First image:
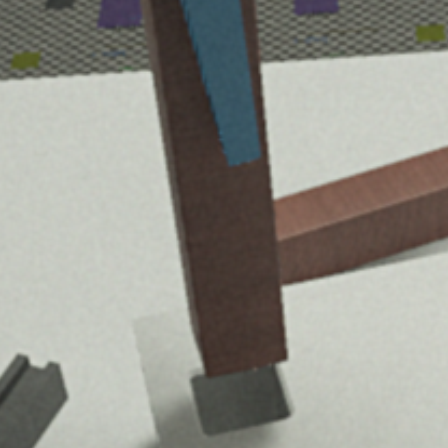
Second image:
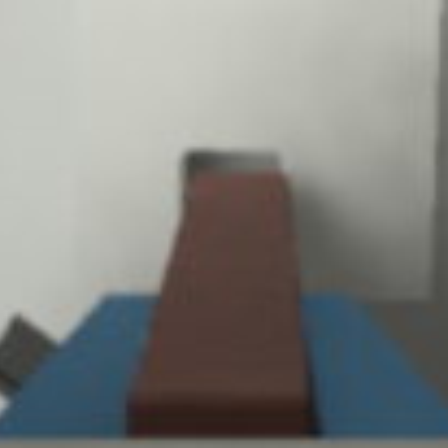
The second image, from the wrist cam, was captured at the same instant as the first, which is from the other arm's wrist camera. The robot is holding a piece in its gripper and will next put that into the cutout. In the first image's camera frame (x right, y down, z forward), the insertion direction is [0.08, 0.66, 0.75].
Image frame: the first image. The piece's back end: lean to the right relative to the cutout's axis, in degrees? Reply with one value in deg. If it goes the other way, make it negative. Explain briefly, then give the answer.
Tip at (239, 345)
30 mm back along its center line: (220, 193)
If it were straight, that would be at (218, 198)
The difference has a component of 2.4 px to the right
At about 6.65 px/mm, that's 2.4 / 6.65 = 0.4 mm
Its back end leans asin(0.4 / 30) = 1° that way, so its tip points to the left
So: 1

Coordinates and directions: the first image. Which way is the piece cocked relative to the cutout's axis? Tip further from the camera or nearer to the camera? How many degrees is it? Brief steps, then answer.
If it were straight, the piece would be seen about 48° from end-on
It's seen about 50° from end-on
Its back end leans 50 - 48 = 2° further from the camera, so its tip points nearer to the camera
So: 2 deg nearer

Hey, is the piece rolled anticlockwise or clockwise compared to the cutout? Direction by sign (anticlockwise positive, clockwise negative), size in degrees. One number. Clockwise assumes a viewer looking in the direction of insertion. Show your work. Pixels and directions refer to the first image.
Across its tip, its midline runs from (201, 353) to (276, 337)
Matched to the cutout, that would run from (201, 353) to (276, 338)
So it's rolled about 1° anticlockwise
So: 1
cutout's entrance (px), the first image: (239, 393)
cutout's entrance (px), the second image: (232, 202)
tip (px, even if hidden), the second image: (240, 218)
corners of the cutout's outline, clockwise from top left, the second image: (184, 153), (282, 155), (279, 251), (182, 249)
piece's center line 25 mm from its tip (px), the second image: (236, 277)
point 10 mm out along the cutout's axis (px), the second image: (232, 221)
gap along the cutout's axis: 11.9 mm
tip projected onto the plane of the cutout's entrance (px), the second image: (239, 195)
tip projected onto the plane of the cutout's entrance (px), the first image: (246, 397)

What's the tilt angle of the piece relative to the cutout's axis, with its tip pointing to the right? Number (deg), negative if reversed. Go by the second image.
2
